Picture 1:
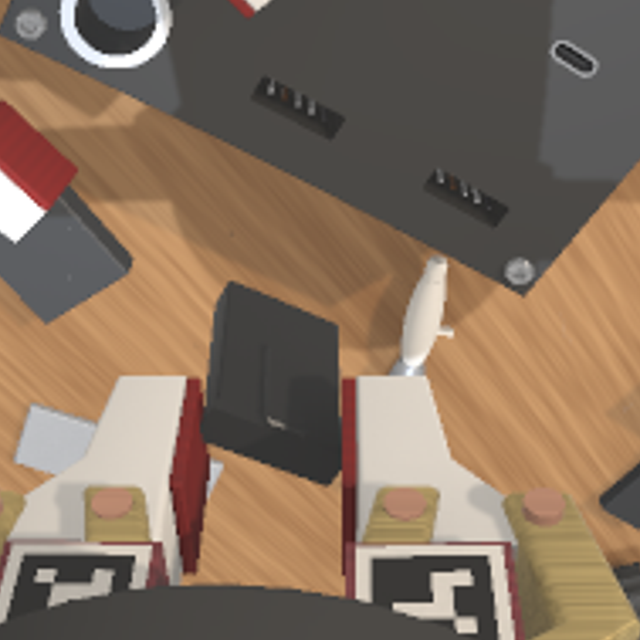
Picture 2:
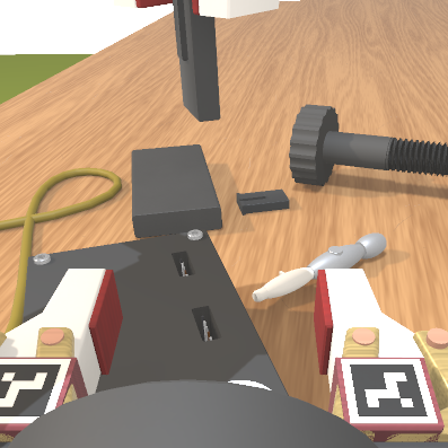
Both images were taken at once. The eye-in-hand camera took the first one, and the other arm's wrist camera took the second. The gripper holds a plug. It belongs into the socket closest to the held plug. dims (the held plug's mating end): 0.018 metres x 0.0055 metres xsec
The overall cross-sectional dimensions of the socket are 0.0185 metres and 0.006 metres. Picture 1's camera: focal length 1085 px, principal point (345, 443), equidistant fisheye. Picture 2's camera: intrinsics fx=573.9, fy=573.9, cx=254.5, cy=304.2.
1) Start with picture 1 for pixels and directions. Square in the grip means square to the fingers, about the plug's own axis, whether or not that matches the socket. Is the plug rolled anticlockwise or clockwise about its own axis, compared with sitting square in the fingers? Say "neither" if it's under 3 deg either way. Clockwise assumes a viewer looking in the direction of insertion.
clockwise
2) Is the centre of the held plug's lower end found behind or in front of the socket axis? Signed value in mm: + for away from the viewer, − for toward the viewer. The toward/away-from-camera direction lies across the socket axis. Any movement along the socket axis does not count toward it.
4.0
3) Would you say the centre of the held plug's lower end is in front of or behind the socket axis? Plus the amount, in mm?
behind, 4.0 mm
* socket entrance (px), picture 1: (298, 108)
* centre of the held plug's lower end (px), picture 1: (276, 314)
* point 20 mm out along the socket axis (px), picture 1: (294, 154)
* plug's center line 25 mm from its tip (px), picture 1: (272, 430)
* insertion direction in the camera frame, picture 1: [-0.01, -0.67, 0.74]
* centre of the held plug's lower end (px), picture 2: (201, 112)
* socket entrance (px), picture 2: (206, 322)
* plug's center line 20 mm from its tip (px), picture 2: (194, 25)
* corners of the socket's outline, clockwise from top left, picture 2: (191, 308), (209, 305), (222, 337), (202, 341)
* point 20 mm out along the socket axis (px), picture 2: (200, 267)
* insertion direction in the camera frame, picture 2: [0.03, 0.83, 0.56]
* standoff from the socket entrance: 63.9 mm
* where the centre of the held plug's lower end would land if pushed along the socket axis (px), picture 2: (218, 319)
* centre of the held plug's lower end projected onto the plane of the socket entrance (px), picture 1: (290, 126)
